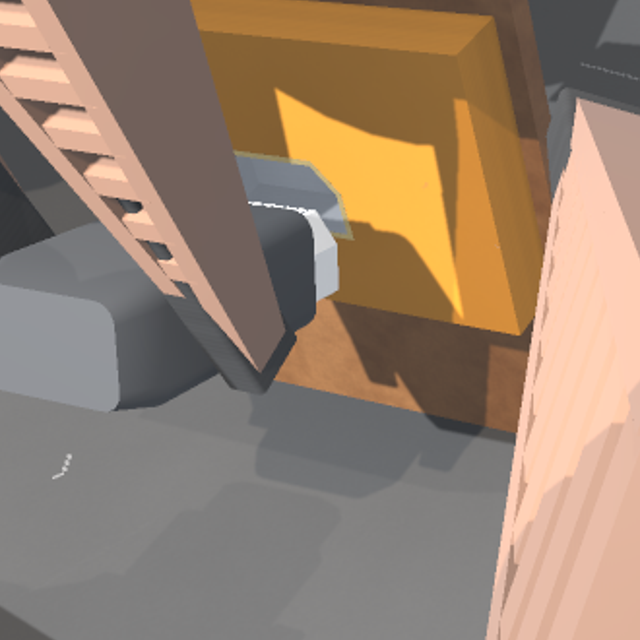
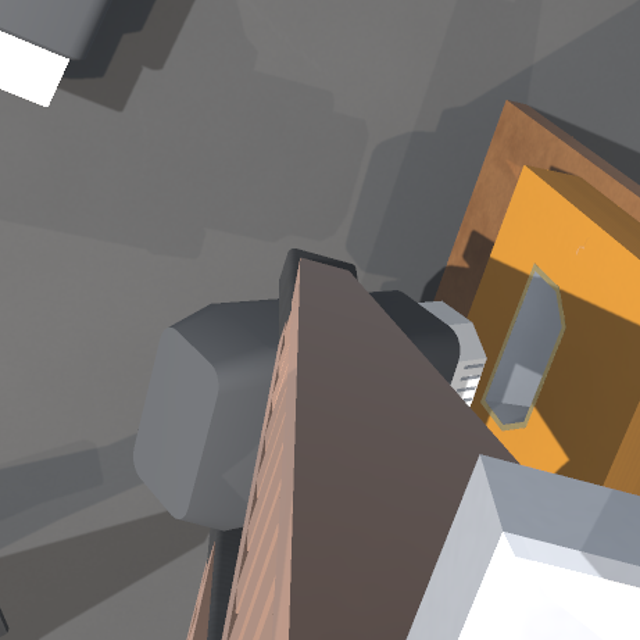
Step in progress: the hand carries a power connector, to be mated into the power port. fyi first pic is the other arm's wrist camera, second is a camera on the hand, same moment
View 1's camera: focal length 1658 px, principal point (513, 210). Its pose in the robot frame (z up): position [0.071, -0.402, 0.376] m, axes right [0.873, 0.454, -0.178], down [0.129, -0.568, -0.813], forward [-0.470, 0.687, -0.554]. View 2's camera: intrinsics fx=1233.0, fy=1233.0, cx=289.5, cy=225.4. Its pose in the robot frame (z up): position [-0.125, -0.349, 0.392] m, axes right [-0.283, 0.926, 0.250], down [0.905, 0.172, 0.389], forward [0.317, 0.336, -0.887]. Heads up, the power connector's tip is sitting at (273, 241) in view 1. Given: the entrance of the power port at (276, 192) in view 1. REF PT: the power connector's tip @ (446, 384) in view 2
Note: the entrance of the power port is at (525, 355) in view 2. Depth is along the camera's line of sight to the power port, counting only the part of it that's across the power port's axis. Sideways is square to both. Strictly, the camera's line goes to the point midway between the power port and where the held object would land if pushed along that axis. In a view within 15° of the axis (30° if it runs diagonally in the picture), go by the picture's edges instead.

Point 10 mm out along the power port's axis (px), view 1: (234, 234)
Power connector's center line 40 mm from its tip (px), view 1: (67, 336)
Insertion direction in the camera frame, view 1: [0.45, -0.57, 0.69]
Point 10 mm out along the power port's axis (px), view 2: (461, 345)
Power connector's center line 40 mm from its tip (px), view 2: (200, 419)
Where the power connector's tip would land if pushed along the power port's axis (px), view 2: (509, 393)
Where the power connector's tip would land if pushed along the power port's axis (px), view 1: (313, 199)
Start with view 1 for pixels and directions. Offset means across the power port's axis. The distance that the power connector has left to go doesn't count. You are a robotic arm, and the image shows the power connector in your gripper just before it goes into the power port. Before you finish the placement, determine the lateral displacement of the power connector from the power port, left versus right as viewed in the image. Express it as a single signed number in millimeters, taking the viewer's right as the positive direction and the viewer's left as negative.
+4.3 mm
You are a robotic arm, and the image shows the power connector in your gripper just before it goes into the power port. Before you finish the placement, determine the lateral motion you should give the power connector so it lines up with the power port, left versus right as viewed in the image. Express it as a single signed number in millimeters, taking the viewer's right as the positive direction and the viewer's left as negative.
-4.3 mm
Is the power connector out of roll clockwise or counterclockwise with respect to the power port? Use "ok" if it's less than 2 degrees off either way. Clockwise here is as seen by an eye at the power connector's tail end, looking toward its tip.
ok
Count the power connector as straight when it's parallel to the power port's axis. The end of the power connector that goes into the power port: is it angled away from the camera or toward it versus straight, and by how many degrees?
Away from the camera, 16°
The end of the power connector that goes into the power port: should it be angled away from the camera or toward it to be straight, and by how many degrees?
Toward the camera, 16°
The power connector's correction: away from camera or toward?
Away from the camera.
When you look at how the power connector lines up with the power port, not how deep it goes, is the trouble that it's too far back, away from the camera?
No
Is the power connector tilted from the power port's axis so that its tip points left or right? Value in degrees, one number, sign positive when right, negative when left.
14
